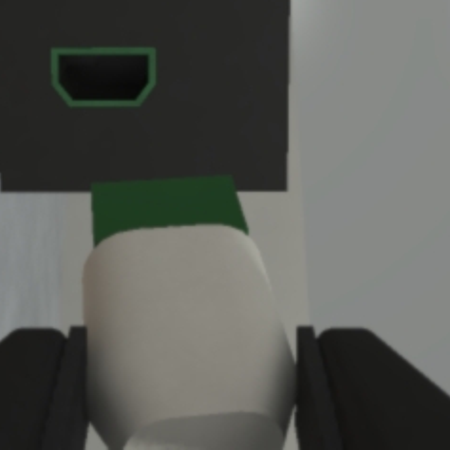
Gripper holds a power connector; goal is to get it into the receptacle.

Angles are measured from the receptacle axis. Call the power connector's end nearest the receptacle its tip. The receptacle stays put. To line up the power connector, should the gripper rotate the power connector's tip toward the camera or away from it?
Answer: Rotate the tip 9° away from the camera.
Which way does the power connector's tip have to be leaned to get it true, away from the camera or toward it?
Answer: Away
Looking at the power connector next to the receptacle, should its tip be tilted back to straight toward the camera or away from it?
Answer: Its tip should be tilted back away from the camera.
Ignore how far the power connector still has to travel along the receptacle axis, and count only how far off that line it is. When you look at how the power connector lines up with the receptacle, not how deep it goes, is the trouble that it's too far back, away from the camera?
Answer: No
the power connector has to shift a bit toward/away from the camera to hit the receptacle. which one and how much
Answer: away, 3.8 mm
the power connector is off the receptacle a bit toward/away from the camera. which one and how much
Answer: toward, 3.8 mm
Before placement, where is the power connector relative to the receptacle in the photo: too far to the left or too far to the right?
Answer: It's too far to the right.
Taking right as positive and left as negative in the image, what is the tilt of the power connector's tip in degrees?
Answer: -10°
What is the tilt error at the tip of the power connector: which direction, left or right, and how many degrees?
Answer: Left, 10°
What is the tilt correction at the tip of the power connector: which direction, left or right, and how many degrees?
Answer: Right, 10°
